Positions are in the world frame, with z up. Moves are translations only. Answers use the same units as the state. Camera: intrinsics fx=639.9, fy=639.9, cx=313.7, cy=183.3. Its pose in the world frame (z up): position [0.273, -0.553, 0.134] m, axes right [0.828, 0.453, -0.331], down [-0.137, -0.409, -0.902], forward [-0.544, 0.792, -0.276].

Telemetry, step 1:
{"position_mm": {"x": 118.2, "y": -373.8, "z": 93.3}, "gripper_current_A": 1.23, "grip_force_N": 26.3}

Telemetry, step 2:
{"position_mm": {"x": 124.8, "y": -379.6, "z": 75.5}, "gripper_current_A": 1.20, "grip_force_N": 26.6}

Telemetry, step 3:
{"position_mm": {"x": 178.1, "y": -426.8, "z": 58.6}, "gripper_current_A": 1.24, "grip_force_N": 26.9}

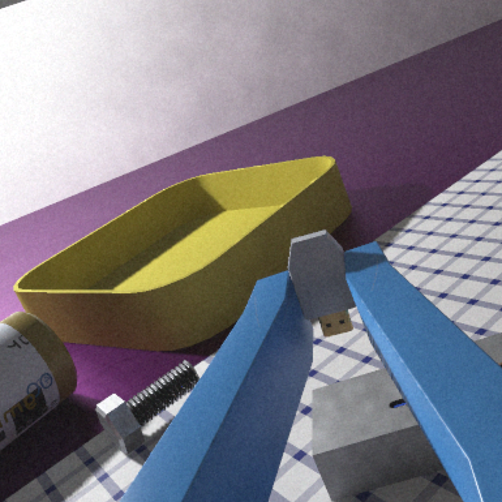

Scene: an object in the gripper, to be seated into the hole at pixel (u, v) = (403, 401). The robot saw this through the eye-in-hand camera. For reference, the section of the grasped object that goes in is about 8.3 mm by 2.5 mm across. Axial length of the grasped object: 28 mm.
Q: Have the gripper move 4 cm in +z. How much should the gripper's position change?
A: {"x": 0.0, "y": 0.0, "z": 40.0}
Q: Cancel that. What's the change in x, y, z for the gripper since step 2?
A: {"x": 53.3, "y": -47.2, "z": -16.9}
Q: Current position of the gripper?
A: {"x": 178.1, "y": -426.8, "z": 58.6}
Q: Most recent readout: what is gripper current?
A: 1.24 A
